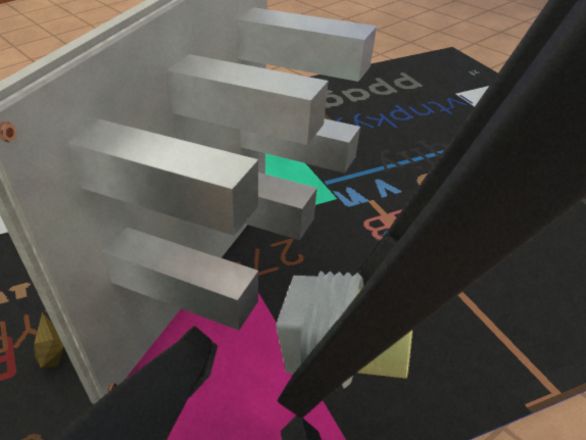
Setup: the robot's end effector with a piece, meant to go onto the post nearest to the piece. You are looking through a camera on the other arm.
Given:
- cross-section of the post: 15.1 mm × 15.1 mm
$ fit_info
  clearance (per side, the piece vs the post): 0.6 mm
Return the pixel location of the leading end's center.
[289, 324]
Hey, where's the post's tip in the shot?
[248, 300]
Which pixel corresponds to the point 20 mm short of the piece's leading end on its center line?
[349, 329]
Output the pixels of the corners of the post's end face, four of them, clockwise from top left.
[258, 270], [258, 301], [239, 330], [237, 300]
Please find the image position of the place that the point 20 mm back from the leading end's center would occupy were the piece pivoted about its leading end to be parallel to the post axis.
[346, 344]
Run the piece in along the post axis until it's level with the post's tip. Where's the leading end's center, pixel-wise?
[249, 309]
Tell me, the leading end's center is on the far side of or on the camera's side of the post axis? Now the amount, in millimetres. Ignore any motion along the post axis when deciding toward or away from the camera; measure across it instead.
4.1 mm to the far side
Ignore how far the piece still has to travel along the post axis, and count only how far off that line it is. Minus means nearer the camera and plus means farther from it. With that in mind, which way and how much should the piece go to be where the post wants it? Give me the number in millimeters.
-4.1 mm
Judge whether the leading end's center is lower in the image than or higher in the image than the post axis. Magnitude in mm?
2.8 mm lower
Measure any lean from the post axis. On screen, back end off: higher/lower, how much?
Higher, 14.6°
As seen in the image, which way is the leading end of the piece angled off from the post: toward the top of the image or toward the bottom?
bottom
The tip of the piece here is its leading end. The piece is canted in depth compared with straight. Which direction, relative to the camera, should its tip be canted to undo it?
Toward the camera
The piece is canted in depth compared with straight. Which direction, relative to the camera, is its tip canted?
Away from the camera
